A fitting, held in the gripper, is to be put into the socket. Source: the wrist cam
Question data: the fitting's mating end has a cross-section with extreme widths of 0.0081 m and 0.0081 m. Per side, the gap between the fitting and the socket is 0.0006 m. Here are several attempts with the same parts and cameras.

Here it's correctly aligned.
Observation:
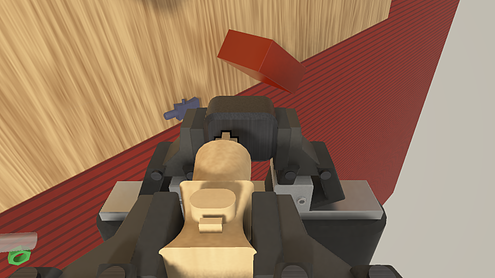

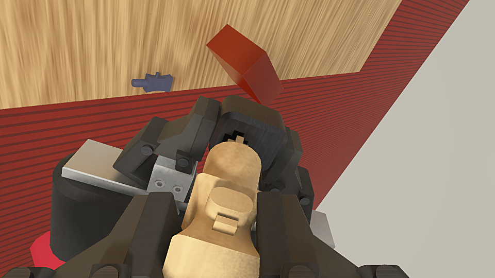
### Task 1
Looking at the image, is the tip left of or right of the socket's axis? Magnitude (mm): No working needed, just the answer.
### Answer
right, 1.1 mm
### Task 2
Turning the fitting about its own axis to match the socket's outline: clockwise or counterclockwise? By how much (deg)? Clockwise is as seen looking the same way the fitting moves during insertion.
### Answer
clockwise, 4°
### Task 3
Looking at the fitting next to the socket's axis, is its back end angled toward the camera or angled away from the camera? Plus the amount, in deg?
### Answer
toward, 2°
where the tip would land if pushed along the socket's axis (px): [237, 144]
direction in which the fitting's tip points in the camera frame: [0.08, -0.48, 0.87]

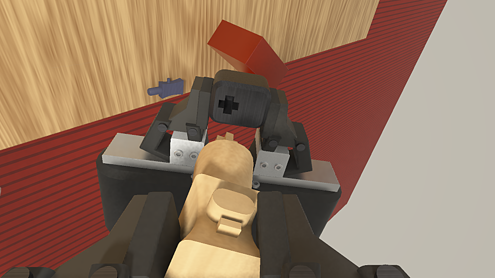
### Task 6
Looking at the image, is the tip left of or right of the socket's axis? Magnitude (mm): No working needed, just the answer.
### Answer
right, 0.2 mm
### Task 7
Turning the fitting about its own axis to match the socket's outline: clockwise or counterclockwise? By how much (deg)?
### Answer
counterclockwise, 12°
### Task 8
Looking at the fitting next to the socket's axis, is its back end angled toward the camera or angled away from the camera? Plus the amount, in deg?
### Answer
toward, 1°
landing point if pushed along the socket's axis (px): [228, 108]
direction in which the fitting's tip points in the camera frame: [-0.01, -0.51, 0.86]

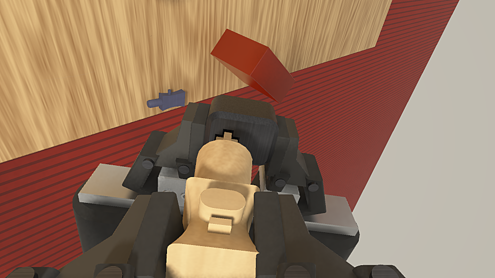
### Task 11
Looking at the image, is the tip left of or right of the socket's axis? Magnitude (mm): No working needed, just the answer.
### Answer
0.0 mm
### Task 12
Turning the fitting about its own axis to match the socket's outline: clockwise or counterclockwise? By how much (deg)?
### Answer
0°
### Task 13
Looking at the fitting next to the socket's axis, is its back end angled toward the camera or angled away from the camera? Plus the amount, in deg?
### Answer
0°
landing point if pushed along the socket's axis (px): [226, 139]
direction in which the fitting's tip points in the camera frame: [-0.01, -0.51, 0.86]

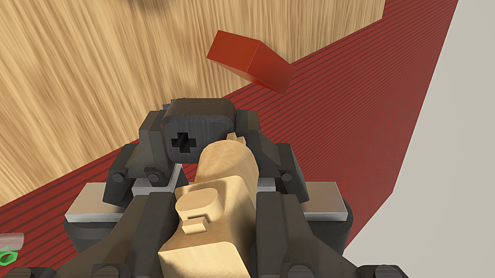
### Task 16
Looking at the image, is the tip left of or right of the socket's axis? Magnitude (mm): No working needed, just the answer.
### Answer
right, 18.8 mm
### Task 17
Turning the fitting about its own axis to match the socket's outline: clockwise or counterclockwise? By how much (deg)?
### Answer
clockwise, 18°
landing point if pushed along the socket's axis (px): [234, 140]
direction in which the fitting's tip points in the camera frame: [0.06, -0.51, 0.86]

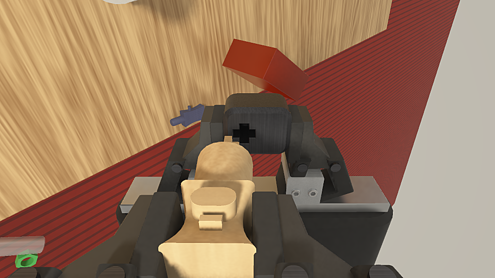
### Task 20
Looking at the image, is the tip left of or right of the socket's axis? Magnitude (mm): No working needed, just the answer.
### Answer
left, 5.9 mm
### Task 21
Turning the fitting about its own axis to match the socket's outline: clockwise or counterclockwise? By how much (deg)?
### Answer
0°
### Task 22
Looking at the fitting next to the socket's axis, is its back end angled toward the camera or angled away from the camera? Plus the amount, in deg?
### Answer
0°
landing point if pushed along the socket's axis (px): [229, 134]
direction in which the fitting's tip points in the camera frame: [0.01, -0.48, 0.88]

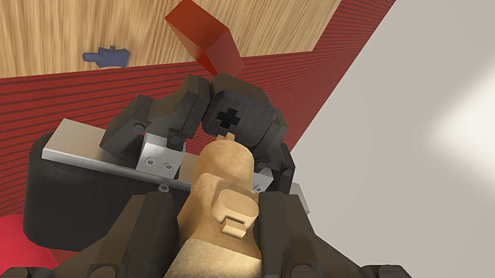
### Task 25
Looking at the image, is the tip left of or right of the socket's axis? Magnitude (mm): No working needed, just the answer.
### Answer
left, 2.2 mm
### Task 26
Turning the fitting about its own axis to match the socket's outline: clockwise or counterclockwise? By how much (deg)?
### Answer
counterclockwise, 1°
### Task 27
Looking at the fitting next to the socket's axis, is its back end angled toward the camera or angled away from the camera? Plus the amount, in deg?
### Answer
toward, 6°
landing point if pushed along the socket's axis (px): [224, 127]
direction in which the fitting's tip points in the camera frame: [-0.01, -0.51, 0.86]

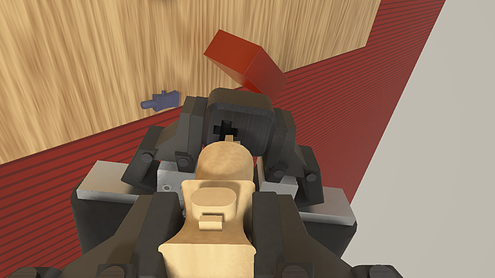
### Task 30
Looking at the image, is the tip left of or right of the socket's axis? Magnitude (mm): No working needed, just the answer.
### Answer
right, 1.9 mm
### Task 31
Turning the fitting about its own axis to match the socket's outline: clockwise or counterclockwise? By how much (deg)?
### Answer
clockwise, 10°
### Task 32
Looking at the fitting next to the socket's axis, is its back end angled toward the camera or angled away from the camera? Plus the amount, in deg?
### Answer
toward, 1°
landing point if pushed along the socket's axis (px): [229, 138]
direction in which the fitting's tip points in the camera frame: [0.02, -0.49, 0.87]
